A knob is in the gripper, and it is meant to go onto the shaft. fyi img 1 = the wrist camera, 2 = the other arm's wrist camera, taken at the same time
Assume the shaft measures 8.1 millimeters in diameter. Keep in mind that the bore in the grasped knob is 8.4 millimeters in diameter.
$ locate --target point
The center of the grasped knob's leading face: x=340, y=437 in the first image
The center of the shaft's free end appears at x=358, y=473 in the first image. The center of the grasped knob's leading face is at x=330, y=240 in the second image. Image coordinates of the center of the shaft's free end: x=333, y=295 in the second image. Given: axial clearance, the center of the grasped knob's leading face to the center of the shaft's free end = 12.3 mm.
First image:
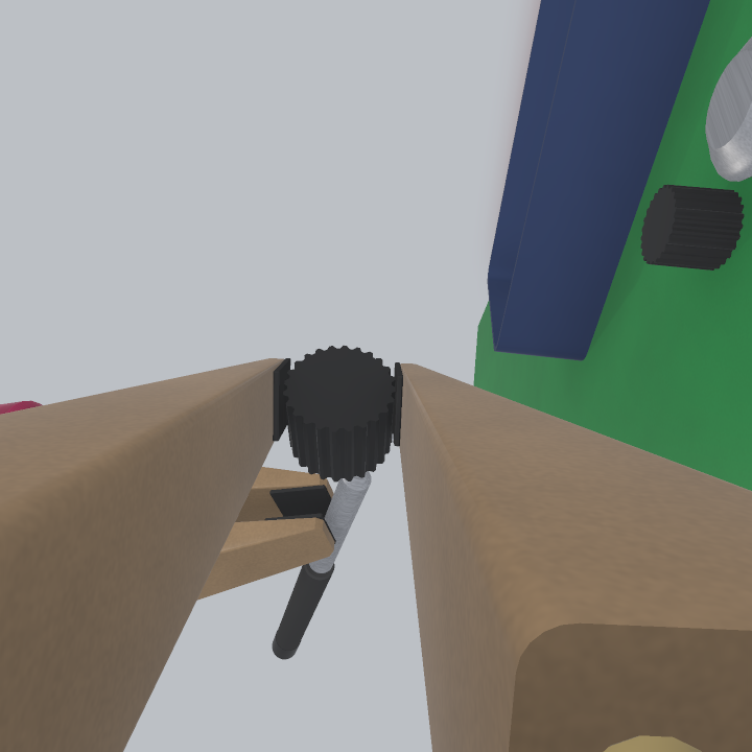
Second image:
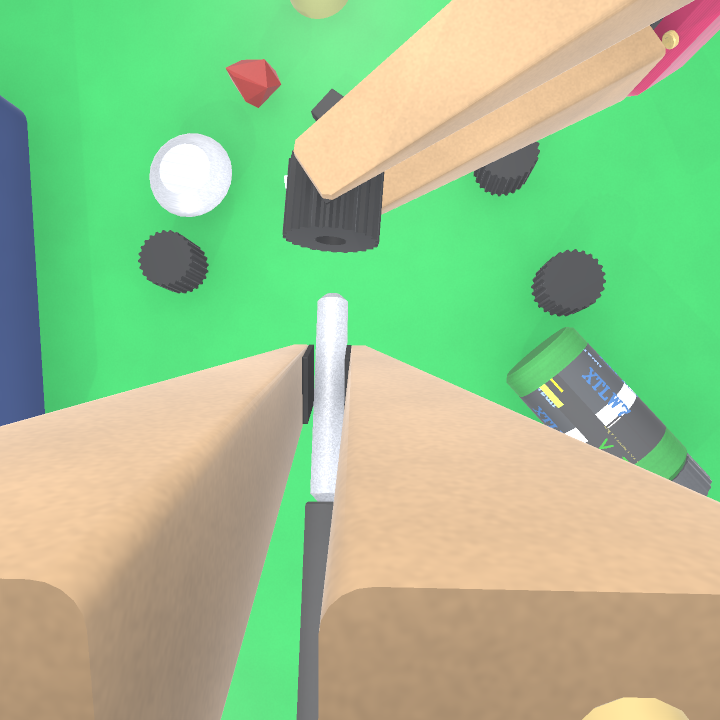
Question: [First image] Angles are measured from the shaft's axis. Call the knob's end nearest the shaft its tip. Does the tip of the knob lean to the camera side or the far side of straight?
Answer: It leans to the far side, by 7°.
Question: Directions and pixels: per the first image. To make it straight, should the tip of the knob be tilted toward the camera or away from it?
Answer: The tip should be tilted 7° toward the camera.
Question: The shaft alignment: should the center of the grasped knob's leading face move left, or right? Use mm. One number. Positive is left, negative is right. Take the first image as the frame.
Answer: -7.4
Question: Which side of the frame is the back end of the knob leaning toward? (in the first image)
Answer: Left
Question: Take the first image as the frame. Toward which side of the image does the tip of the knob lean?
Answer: Right
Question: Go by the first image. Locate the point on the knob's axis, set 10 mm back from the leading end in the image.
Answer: x=340, y=412
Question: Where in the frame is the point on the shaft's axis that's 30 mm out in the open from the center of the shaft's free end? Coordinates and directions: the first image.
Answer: x=390, y=398
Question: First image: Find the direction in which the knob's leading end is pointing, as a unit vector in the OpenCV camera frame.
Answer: [-0.02, 0.67, 0.74]
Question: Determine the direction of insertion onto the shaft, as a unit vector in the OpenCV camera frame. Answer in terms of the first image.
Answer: [-0.25, 0.69, 0.68]
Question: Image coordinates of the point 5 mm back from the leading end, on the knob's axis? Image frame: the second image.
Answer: x=332, y=221
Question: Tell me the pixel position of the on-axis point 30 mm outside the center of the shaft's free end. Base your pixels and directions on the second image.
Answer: x=336, y=196
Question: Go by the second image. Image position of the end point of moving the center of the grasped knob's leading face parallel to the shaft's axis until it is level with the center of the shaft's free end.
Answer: x=329, y=284
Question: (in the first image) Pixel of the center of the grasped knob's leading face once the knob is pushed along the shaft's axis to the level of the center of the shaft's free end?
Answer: x=330, y=466
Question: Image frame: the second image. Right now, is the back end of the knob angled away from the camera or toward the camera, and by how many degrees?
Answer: Toward the camera, 13 degrees
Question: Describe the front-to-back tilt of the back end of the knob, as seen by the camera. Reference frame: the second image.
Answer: Leaning toward the camera
